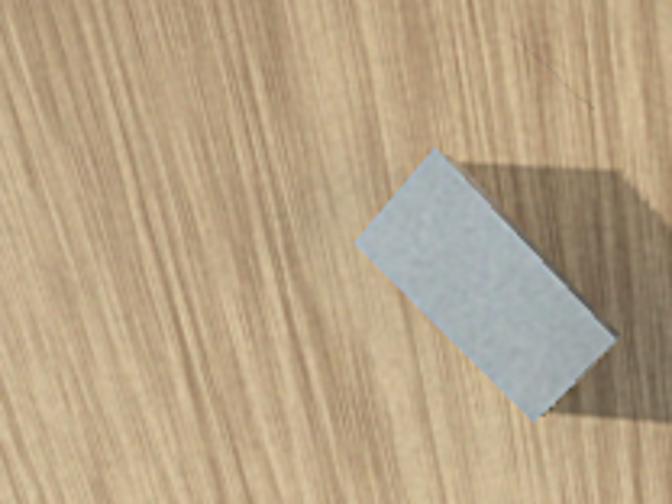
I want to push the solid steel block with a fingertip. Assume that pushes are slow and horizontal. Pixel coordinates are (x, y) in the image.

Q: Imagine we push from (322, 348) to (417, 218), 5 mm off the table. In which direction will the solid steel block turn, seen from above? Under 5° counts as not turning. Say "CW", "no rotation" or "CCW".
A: CW
